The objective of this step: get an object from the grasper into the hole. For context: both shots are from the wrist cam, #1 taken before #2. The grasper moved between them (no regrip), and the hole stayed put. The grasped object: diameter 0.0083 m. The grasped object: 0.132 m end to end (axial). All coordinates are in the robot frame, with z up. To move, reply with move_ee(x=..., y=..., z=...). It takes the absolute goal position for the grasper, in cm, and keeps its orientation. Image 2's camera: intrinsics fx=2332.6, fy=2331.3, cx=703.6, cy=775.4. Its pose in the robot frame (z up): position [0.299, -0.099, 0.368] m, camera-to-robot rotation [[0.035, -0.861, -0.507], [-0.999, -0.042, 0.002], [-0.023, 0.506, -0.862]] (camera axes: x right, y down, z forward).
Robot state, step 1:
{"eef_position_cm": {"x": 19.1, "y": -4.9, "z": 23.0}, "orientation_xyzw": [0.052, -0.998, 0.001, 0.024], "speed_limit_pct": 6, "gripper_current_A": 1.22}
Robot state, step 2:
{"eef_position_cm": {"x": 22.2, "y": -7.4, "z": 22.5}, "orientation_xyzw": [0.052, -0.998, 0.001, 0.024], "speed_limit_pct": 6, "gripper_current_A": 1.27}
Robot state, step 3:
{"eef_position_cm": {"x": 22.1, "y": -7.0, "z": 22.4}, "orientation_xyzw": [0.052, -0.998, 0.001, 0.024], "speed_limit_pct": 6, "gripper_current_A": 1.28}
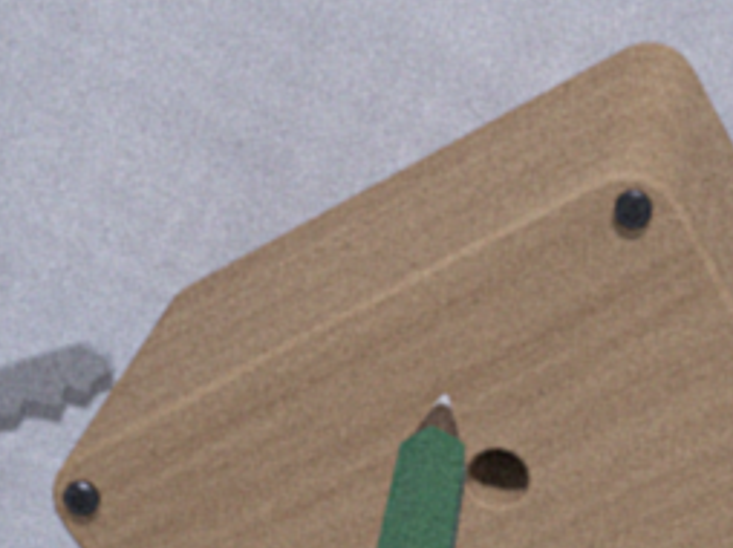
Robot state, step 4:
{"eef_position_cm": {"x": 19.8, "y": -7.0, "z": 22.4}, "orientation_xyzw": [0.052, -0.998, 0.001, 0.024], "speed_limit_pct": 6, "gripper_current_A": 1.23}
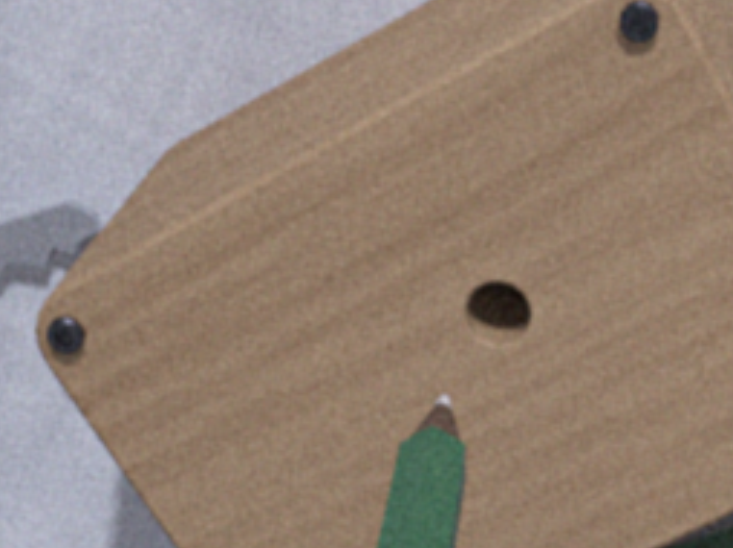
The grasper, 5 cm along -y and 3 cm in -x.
move_ee(x=16.8, y=-12.0, z=22.4)
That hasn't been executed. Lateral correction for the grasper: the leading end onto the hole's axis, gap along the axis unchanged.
move_ee(x=19.5, y=-7.2, z=22.4)
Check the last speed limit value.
6%
